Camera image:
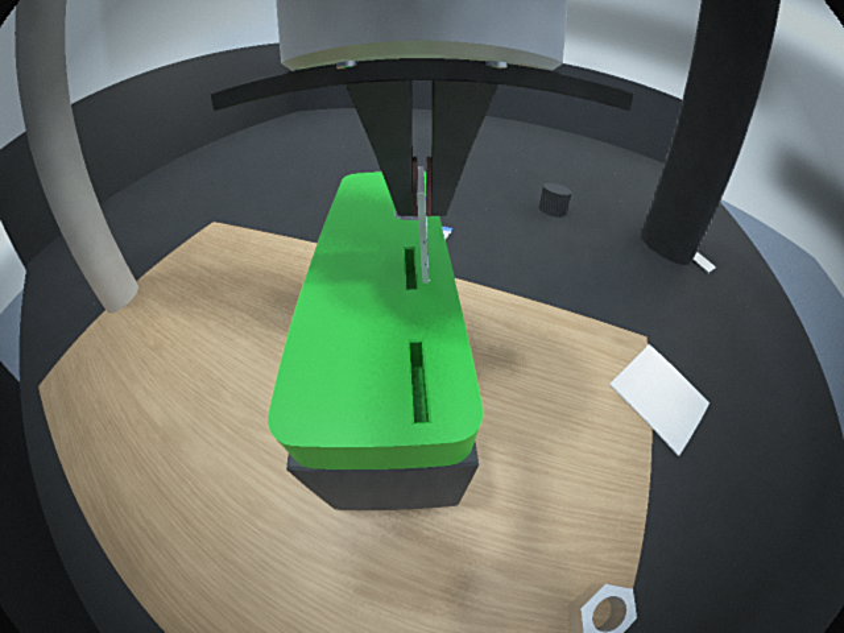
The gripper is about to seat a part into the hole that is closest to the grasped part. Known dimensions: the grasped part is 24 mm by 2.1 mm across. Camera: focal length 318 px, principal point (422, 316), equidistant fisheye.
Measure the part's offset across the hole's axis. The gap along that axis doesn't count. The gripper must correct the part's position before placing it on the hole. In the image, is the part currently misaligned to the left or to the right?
To the right

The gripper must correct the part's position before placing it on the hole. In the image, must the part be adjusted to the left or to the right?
To the left

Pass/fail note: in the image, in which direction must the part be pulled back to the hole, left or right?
Left

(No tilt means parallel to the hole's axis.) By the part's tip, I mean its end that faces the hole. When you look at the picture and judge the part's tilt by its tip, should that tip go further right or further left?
The tip should go further left.

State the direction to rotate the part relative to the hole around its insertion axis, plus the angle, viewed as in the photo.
counterclockwise, 4°

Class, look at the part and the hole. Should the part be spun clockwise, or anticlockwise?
anticlockwise
